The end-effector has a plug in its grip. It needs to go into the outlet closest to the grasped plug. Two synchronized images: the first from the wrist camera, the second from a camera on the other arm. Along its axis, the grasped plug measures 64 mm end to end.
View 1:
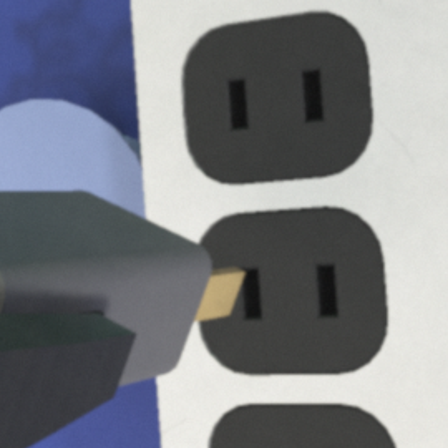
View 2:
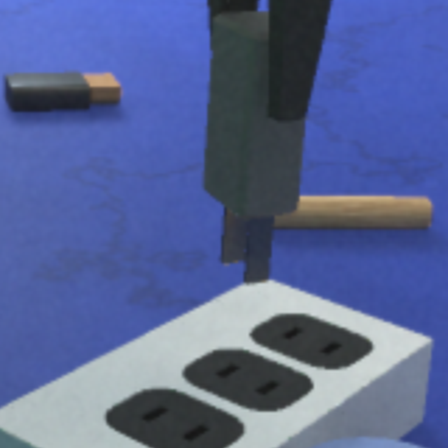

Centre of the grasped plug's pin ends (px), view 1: (194, 271)
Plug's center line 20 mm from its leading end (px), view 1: (120, 281)
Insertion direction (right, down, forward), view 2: [-0.05, 0.95, 0.32]
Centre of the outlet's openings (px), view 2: (247, 378)
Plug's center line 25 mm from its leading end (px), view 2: (251, 178)
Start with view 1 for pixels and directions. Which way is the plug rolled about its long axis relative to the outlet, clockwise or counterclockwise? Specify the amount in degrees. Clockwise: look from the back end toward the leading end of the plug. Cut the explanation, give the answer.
Clockwise, 26°
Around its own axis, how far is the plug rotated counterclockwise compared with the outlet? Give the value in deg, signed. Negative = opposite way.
-26
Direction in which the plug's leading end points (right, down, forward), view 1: [0.50, 0.00, 0.86]
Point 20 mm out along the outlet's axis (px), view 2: (253, 308)
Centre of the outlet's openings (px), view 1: (287, 292)
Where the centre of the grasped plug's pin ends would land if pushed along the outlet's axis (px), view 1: (286, 260)
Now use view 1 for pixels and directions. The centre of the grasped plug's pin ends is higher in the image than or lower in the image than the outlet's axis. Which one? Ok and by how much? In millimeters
Higher, 5 mm
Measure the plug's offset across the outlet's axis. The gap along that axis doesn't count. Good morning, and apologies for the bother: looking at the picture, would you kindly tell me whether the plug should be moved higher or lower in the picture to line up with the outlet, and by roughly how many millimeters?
Lower, by 5 mm
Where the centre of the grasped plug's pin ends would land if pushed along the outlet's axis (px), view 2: (235, 384)
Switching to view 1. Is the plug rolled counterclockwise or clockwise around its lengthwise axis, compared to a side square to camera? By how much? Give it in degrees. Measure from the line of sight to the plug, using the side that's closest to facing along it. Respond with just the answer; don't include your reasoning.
Clockwise, 30°
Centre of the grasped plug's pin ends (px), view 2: (244, 272)
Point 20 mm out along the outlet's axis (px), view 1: (231, 301)
